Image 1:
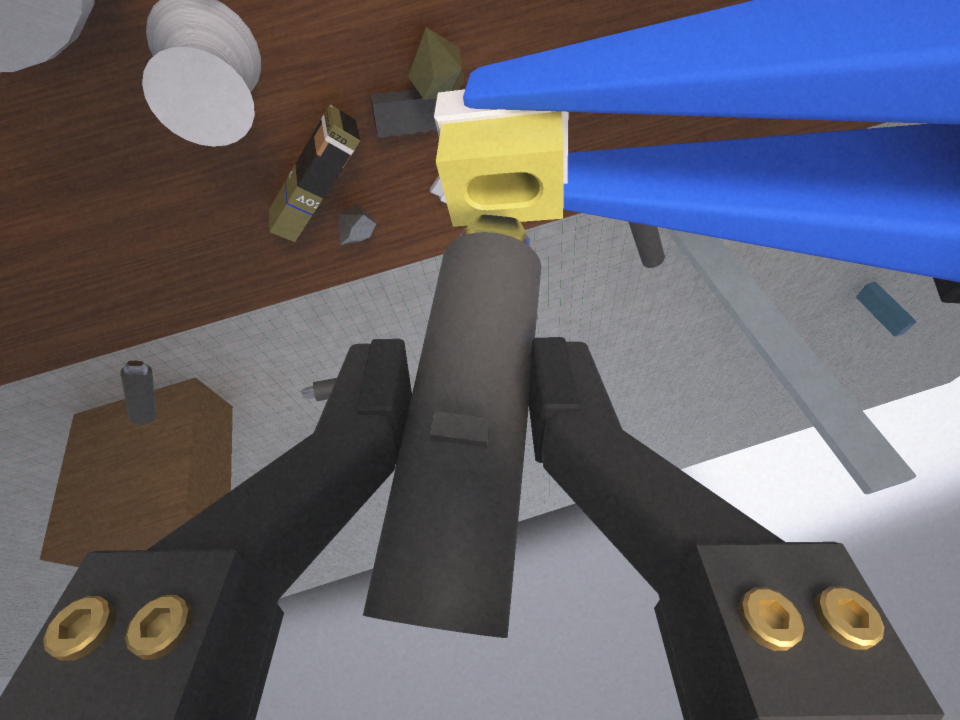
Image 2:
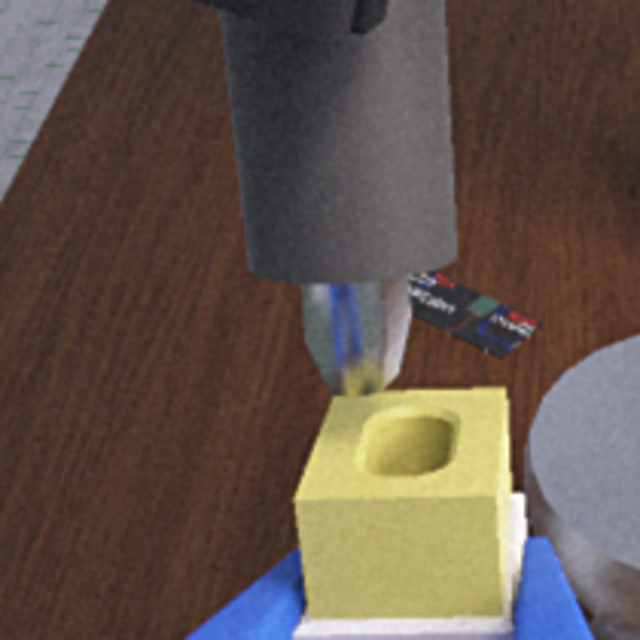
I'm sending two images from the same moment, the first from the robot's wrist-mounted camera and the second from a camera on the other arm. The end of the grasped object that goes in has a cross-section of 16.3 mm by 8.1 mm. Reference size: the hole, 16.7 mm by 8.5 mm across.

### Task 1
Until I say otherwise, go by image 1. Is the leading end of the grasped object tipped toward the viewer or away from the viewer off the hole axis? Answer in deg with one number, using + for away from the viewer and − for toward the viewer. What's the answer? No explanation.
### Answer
-0.7
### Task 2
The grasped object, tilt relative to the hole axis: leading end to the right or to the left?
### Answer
right
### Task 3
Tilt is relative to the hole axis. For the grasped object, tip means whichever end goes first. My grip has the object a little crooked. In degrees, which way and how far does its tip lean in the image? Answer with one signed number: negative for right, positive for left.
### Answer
-4.5°
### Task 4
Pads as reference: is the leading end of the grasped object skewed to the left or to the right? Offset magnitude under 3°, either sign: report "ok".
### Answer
right
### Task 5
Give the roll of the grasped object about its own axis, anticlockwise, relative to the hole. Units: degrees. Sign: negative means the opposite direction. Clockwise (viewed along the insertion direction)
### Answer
-8.7
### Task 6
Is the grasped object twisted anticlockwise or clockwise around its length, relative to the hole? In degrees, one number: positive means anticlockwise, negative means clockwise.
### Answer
-8.7
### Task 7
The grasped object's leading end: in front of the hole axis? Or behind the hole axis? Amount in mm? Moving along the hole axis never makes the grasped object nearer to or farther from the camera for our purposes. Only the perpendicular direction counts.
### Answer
behind, 4.4 mm
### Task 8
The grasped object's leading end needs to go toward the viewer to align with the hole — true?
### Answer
yes
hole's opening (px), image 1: (502, 191)
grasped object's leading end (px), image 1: (498, 224)
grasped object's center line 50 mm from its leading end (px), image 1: (466, 427)
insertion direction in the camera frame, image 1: [0.06, -0.87, 0.49]
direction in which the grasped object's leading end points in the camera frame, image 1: [0.14, -0.87, 0.48]
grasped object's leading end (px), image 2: (364, 381)
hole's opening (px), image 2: (409, 439)
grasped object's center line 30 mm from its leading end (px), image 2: (338, 64)
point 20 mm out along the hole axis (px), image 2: (393, 244)
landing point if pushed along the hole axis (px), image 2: (369, 434)
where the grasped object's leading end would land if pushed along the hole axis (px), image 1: (499, 206)
